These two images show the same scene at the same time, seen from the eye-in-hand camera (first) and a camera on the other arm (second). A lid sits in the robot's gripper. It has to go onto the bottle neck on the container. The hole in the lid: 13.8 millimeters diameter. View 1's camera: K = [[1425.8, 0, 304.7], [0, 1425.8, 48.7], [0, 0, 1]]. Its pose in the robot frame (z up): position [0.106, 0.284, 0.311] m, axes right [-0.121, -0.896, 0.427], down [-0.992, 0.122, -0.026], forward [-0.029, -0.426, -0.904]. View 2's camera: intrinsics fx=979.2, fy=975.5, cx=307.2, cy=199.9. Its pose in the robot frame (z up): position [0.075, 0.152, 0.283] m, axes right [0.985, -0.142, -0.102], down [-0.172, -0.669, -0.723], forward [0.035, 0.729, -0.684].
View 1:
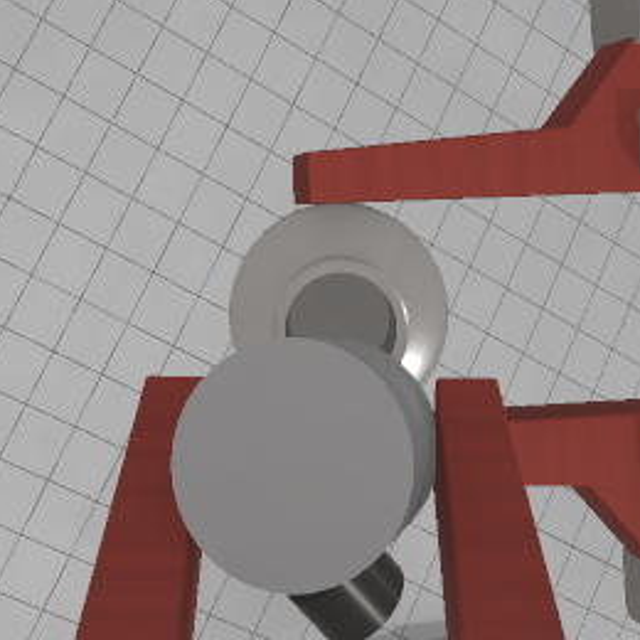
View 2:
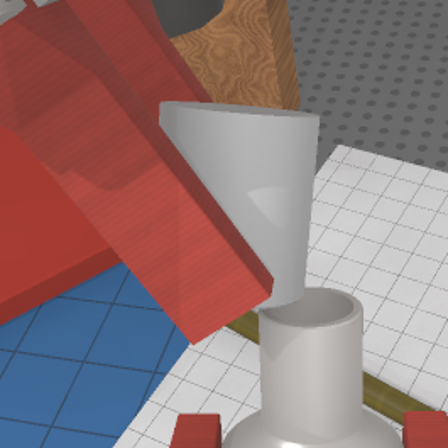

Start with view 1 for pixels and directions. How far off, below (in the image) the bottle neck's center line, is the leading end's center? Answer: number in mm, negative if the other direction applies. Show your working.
Leading end at (336, 444), bottle neck at (341, 328)
Gap along the axis ≈ 1.9 mm
Pushed straight on, it lands at (336, 441)
Its miss has a component of 112.5 px toward the bottom of the picture
Scale that way ≈ 11.24 px/mm
Offset = 112.5 / 11.24 = 10.0 mm
Answer: 10.0
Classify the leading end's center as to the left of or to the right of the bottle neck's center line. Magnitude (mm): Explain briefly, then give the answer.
Leading end at (336, 444), bottle neck at (341, 328)
Gap along the axis ≈ 1.9 mm
Pushed straight on, it lands at (336, 441)
Its miss has a component of 4.8 px left
Scale that way ≈ 11.02 px/mm
Offset = 4.8 / 11.02 = 0.4 mm
Answer: 0.4 mm left
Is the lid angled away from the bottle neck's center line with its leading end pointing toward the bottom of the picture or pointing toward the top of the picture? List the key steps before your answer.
Leading end at (336, 444)
20 mm back along its center line: (294, 462)
If it were straight, that would be at (339, 488)
The difference has a component of 25.1 px toward the top of the picture
At about 13.64 px/mm, that's 25.1 / 13.64 = 1.8 mm
Its back end leans asin(1.8 / 20) = 5° that way, so its leading end points toward the bottom of the picture
Answer: Down
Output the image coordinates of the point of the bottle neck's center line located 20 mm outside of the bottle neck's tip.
(344, 350)
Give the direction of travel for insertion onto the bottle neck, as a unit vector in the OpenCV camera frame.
[0.01, 0.11, 0.99]
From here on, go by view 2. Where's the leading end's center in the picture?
(226, 289)
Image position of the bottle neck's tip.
(310, 306)
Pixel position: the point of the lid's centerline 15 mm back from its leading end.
(236, 165)
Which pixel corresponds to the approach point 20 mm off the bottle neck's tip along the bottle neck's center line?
(309, 142)
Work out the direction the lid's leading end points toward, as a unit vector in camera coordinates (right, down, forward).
[-0.09, 0.99, 0.14]
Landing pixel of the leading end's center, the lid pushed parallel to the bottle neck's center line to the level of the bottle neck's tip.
(227, 304)
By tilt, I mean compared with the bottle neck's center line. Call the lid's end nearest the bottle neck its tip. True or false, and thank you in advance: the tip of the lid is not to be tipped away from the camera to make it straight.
False
